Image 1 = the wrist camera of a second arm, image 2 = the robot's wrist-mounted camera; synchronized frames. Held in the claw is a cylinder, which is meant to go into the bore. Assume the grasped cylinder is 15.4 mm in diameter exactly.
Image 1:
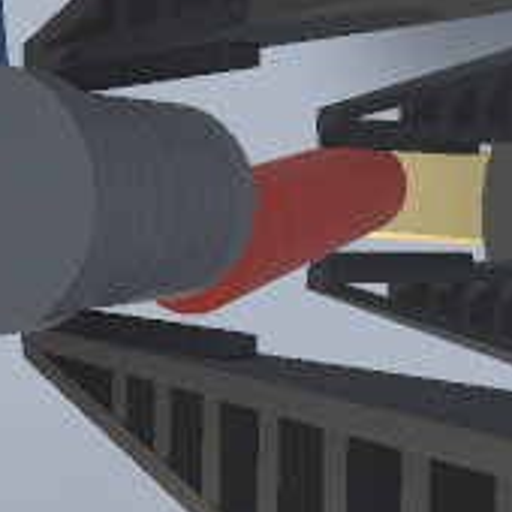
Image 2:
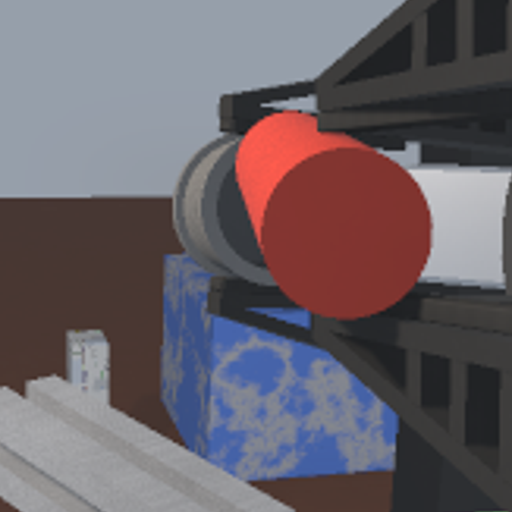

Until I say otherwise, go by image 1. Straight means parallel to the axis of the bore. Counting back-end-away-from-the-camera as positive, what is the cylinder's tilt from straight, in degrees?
5 degrees

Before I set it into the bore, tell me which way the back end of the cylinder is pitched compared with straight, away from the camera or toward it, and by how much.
Away from the camera by 5°

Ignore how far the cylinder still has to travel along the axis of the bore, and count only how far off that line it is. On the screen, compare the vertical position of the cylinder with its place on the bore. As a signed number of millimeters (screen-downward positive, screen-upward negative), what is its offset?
+5.9 mm

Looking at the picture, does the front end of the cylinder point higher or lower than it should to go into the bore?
lower

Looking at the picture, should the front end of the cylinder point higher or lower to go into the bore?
higher

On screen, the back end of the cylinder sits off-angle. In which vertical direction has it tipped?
Up
